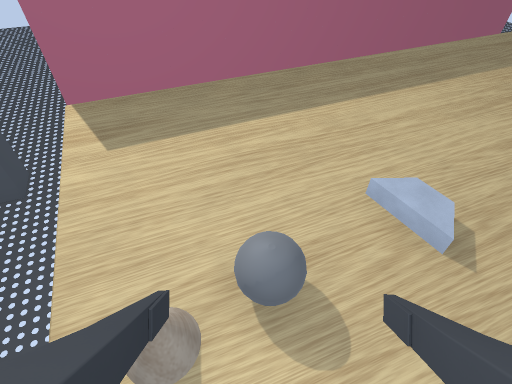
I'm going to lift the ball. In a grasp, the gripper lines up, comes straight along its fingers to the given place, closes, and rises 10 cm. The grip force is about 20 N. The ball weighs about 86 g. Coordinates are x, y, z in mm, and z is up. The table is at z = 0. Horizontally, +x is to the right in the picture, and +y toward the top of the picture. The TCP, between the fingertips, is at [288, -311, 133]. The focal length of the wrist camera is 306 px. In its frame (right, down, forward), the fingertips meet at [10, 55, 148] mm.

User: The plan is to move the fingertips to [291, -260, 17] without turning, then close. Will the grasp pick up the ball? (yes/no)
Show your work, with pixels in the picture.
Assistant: Open fingertips: [209, 307] and [328, 309]
Their height above the table: 17 mm
Way in: clear.
The fingers overlap it by 7 mm from their tips.
They only catch its edge, so the first finger pushes it aside.
Answer: no
